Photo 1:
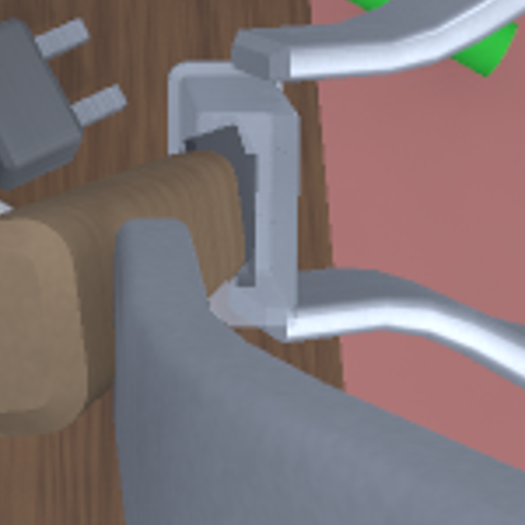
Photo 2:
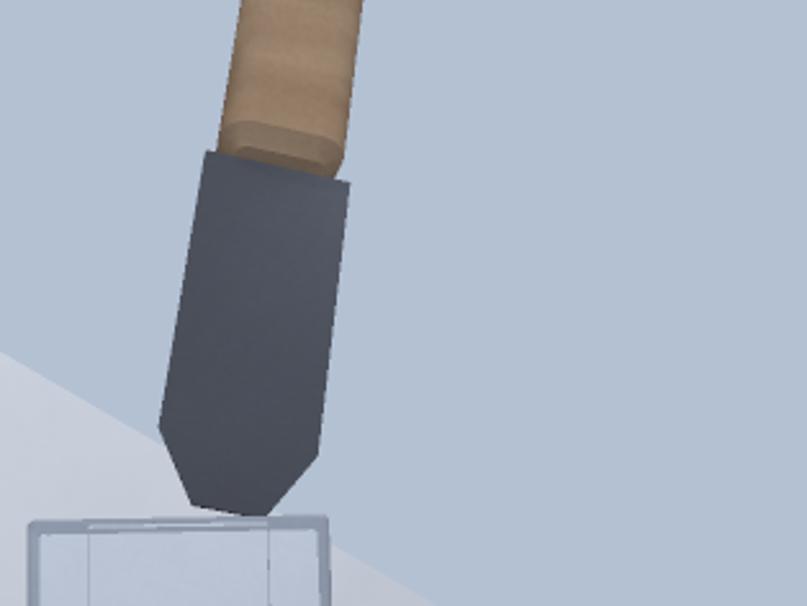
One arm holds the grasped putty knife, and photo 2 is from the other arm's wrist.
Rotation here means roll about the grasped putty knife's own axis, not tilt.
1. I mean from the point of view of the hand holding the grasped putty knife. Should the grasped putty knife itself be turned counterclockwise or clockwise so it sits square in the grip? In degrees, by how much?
7.3 degrees clockwise

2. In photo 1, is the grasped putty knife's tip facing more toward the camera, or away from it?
away

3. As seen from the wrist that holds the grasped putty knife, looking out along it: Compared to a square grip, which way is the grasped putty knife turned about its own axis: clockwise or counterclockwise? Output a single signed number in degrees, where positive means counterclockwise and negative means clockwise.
7.3
